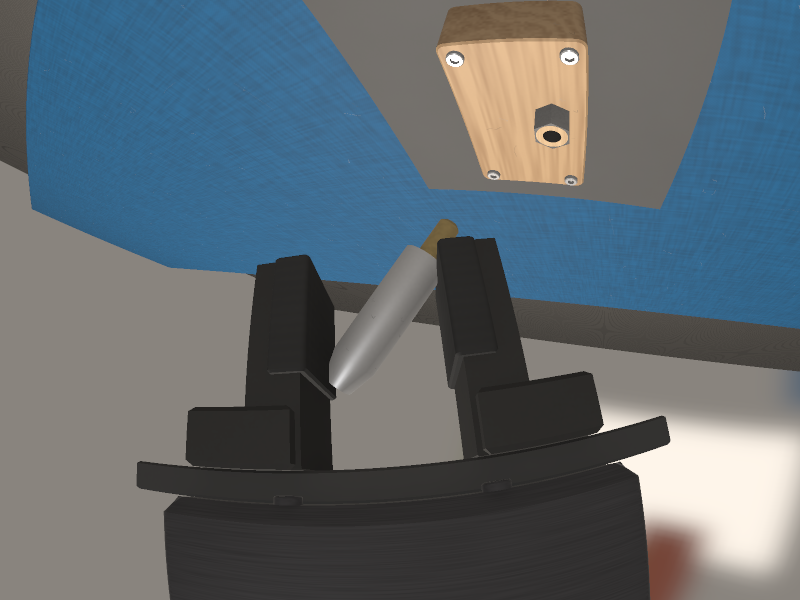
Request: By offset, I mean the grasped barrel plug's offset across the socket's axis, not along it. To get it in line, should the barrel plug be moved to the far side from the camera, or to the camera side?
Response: To the far side from the camera, 14.7 mm.

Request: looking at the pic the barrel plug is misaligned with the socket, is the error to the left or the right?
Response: to the left

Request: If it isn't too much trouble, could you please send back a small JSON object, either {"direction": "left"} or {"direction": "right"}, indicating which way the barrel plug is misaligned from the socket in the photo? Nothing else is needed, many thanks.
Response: {"direction": "left"}

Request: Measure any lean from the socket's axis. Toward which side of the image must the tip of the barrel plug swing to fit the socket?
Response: Left

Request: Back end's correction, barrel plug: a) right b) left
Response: a
